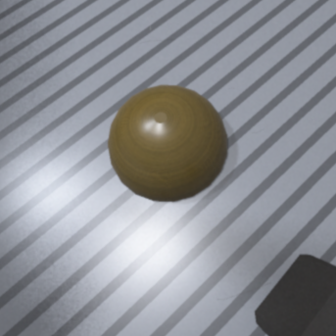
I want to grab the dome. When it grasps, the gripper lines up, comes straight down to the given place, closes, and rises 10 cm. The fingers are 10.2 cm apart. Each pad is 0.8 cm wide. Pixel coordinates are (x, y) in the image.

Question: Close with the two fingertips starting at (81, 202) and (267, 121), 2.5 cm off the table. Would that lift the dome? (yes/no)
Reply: no
